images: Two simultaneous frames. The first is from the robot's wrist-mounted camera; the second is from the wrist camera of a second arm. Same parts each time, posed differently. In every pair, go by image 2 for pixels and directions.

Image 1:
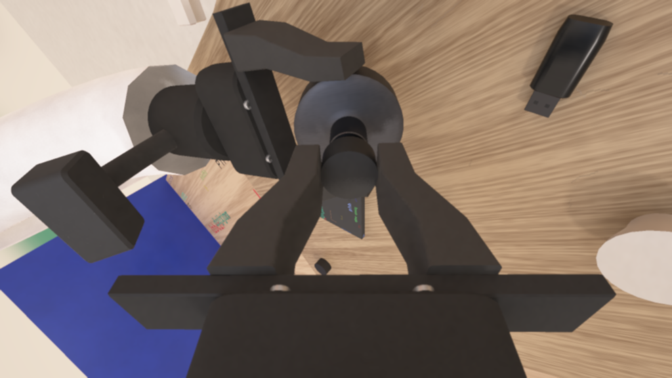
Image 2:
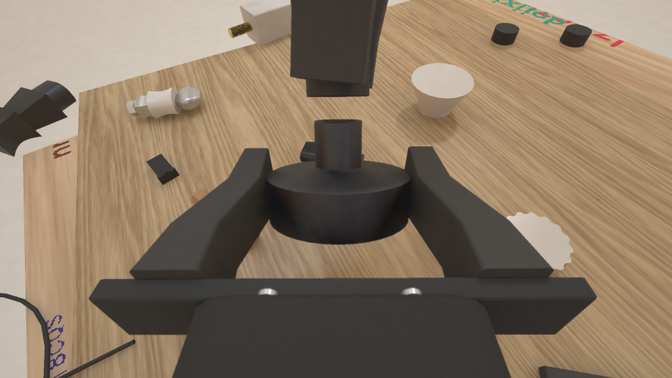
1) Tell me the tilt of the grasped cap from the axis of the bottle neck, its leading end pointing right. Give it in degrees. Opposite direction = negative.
0.0
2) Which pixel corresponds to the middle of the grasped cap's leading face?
[337, 96]
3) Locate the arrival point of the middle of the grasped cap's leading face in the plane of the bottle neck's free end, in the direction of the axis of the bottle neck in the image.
[338, 120]

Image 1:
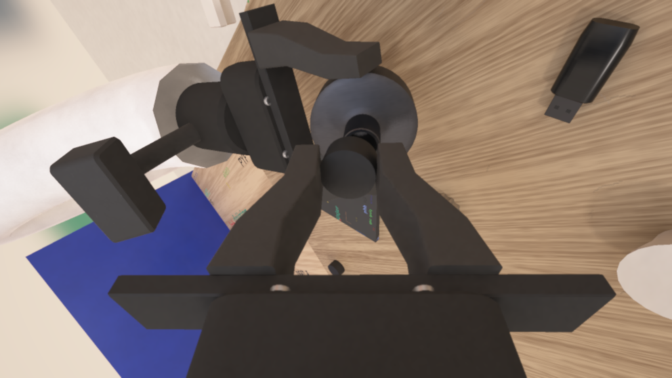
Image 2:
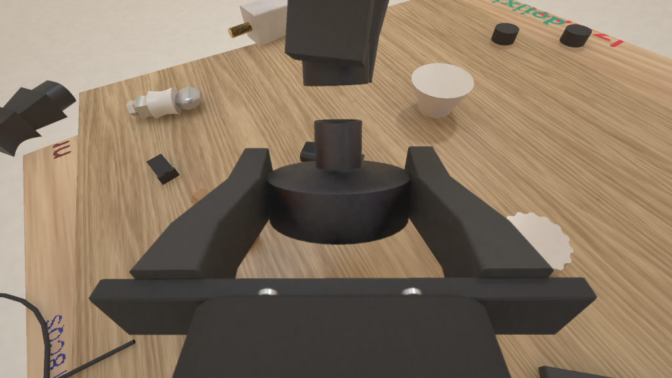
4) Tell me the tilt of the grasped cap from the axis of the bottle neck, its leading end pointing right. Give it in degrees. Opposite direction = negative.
1.1
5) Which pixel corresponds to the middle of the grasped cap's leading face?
[336, 84]
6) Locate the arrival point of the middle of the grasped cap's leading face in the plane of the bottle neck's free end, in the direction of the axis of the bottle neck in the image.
[336, 121]

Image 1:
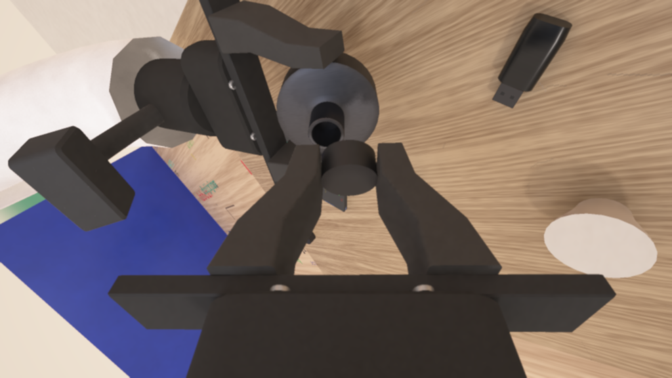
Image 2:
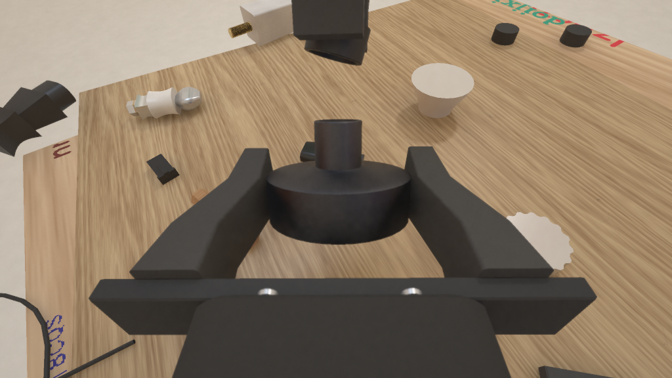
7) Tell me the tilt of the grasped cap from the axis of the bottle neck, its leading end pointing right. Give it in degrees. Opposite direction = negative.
-15.2
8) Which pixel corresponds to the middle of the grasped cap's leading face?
[333, 57]
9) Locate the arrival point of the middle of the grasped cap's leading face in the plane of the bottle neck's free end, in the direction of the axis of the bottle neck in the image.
[333, 118]

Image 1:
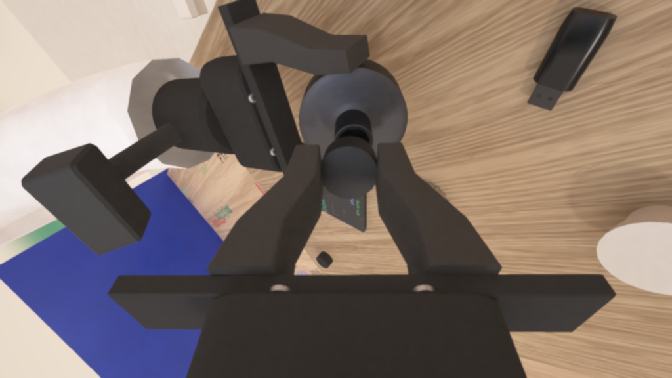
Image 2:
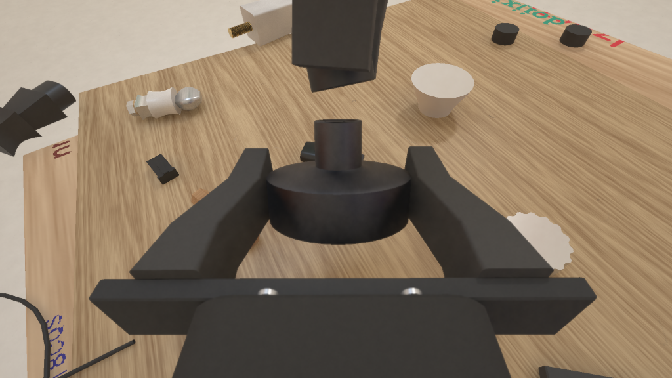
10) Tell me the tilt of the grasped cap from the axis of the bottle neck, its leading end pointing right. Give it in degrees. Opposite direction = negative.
10.2
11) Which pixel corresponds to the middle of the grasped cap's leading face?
[343, 86]
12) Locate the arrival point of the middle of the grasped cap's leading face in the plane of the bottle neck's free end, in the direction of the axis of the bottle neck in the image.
[343, 120]
